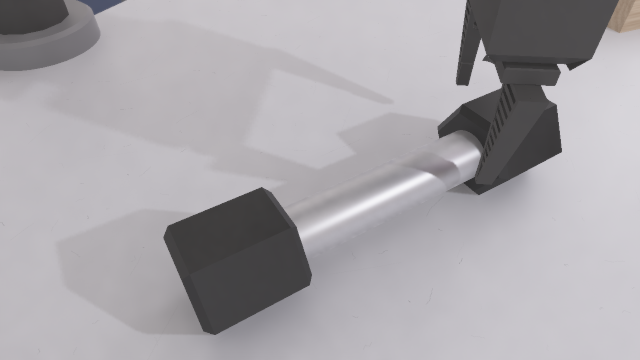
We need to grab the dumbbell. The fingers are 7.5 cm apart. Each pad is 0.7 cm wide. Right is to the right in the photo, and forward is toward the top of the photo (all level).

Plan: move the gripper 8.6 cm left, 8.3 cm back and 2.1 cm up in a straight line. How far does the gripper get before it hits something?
All the way
